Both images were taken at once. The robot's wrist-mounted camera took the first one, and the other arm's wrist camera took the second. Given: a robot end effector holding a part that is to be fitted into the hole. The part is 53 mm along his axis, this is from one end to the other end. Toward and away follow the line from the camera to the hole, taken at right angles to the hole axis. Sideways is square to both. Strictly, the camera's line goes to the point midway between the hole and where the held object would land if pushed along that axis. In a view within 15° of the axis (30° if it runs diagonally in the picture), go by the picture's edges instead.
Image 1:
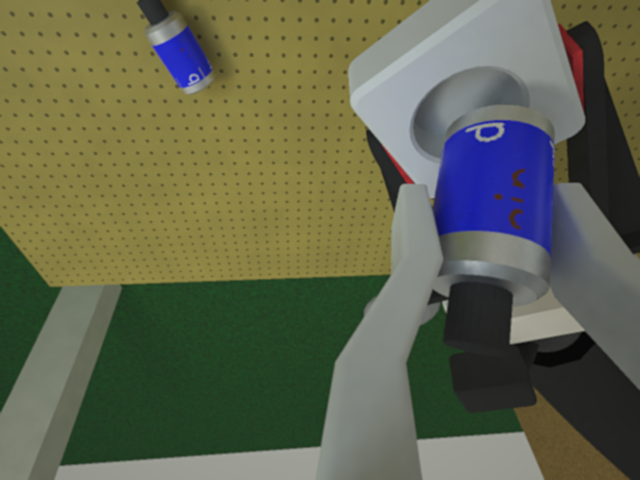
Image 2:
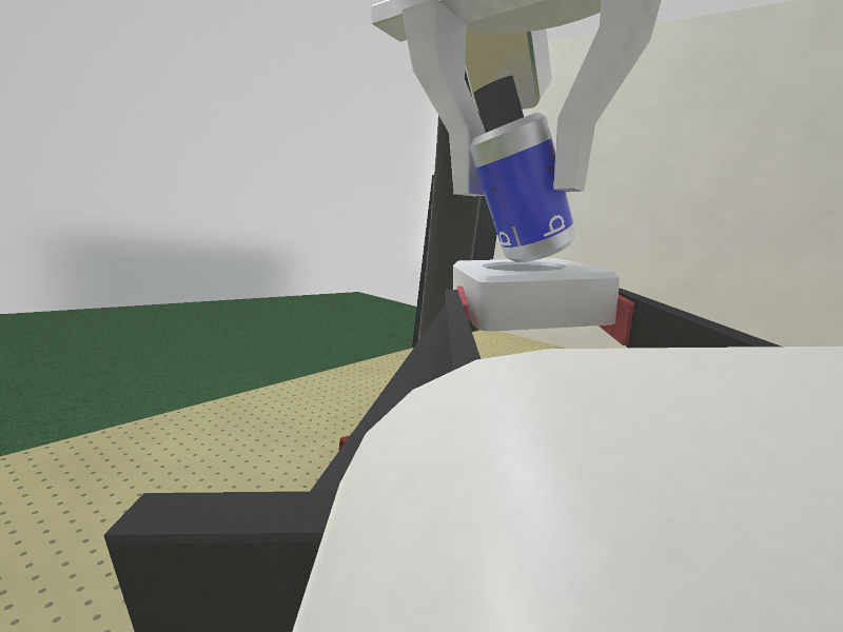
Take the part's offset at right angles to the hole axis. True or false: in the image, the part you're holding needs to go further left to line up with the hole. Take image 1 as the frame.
True
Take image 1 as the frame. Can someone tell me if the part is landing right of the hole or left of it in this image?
It's landing right of it.
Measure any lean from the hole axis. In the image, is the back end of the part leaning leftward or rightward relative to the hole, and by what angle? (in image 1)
Leftward, 20°
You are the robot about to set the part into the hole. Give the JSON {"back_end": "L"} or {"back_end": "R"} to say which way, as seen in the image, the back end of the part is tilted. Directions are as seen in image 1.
{"back_end": "L"}
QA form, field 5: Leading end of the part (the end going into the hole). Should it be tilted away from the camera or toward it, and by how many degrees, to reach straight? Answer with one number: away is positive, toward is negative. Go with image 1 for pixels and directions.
6°
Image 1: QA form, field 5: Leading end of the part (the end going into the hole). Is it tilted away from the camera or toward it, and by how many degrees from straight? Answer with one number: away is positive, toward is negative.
-6°
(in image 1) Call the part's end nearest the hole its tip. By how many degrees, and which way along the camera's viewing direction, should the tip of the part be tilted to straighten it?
6° away from the camera
